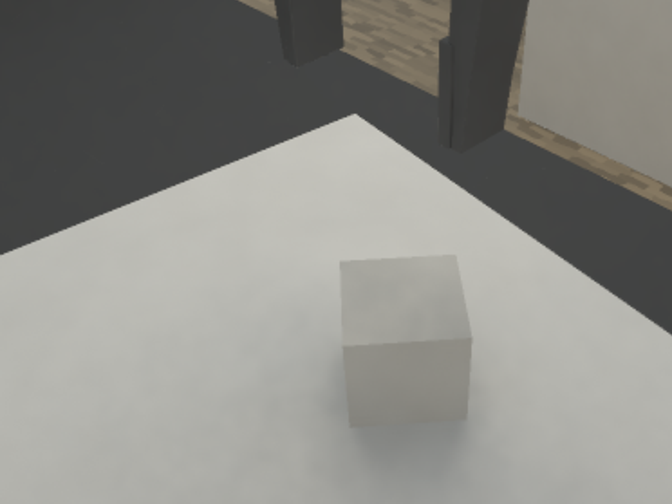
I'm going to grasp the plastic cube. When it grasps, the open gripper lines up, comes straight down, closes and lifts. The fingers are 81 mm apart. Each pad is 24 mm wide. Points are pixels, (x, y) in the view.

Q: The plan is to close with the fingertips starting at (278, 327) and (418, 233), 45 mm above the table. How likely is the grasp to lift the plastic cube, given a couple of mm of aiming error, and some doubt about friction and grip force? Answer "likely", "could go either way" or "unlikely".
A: unlikely
